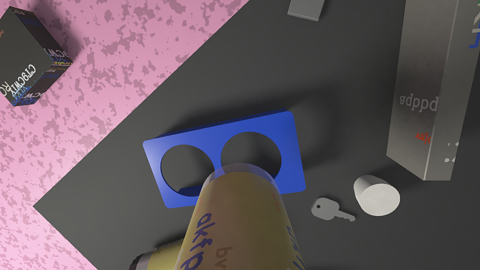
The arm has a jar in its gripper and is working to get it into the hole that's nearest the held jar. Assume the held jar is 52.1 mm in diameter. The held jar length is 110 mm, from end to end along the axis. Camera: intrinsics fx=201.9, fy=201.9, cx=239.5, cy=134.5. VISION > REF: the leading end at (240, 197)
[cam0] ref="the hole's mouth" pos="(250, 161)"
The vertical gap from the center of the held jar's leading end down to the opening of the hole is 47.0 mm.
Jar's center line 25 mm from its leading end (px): (240, 223)
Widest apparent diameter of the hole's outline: 61 px
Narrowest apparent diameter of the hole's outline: 56 px
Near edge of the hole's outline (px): (257, 132)
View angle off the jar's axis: 33°
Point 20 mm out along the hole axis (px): (248, 171)
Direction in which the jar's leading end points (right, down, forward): [0.00, -0.27, 0.96]
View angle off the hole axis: 24°
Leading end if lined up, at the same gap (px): (243, 189)

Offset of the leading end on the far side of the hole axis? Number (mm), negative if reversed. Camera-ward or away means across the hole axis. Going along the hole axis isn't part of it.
6.6

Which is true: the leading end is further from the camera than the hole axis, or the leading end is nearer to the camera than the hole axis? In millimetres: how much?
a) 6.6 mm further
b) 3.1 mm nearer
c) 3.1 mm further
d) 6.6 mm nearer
a

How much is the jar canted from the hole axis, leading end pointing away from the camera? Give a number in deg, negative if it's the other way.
2

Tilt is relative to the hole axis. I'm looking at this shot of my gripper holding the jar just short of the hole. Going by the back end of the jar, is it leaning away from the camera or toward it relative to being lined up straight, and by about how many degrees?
Toward the camera, 2°

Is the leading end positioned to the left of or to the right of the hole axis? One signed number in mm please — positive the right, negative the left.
-1.3
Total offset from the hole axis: 6.7 mm
